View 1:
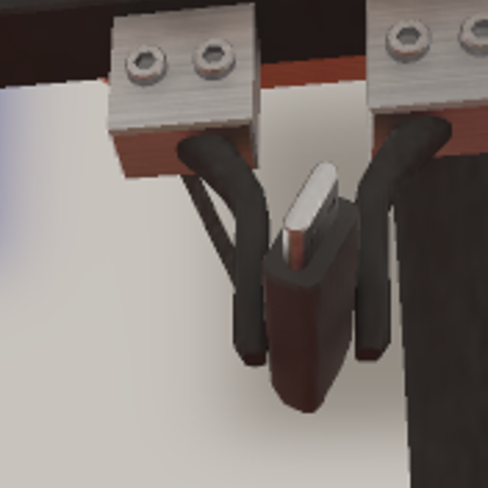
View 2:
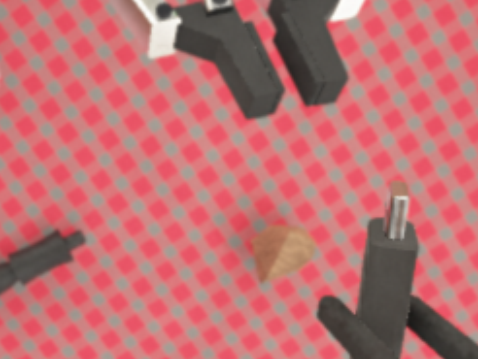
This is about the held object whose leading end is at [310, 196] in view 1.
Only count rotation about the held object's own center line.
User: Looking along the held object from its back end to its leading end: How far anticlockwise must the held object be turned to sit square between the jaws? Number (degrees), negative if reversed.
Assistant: -27

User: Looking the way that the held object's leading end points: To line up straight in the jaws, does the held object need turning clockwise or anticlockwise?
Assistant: clockwise

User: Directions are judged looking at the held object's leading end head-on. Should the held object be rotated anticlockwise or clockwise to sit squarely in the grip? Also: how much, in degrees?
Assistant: 27° anticlockwise

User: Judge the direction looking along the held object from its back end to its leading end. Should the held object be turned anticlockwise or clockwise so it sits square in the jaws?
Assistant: clockwise
